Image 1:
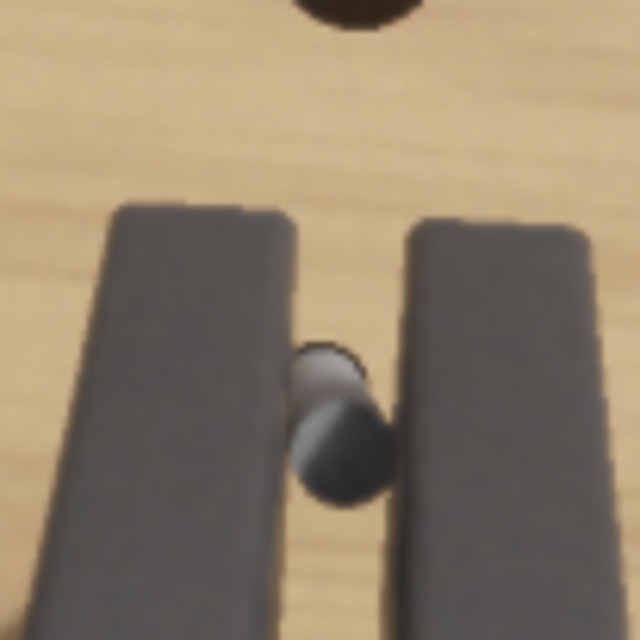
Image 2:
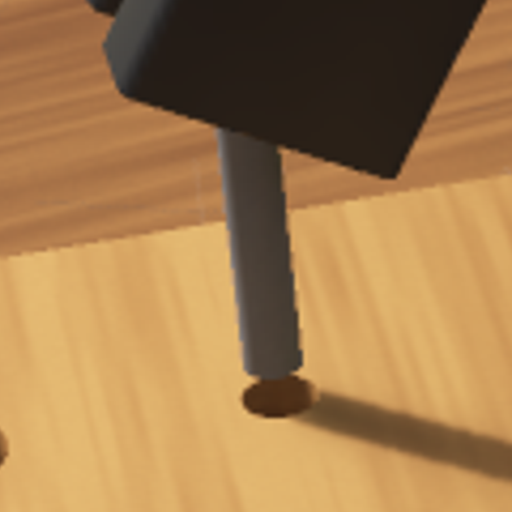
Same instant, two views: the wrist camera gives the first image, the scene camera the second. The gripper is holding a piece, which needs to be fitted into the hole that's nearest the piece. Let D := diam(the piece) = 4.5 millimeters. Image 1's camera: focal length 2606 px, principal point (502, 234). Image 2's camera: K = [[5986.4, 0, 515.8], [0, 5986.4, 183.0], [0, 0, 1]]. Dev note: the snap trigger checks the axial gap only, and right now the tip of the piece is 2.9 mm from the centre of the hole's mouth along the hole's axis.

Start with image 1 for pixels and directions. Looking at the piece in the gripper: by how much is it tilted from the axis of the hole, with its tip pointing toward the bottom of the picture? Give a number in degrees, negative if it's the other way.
0
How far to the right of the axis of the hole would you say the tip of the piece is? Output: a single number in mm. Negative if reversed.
0.1
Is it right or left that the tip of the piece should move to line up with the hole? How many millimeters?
0.1 mm left
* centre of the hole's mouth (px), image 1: (319, 391)
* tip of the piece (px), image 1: (321, 390)
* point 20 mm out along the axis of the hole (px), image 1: (314, 419)
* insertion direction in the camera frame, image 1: [-0.06, -0.01, 1.00]
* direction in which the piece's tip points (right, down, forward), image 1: [-0.10, -0.01, 1.00]
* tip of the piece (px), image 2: (273, 363)
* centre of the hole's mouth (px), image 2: (279, 396)
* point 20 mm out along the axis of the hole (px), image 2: (254, 167)
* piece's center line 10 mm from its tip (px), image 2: (259, 247)
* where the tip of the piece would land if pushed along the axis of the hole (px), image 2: (276, 396)
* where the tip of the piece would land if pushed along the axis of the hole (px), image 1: (322, 387)
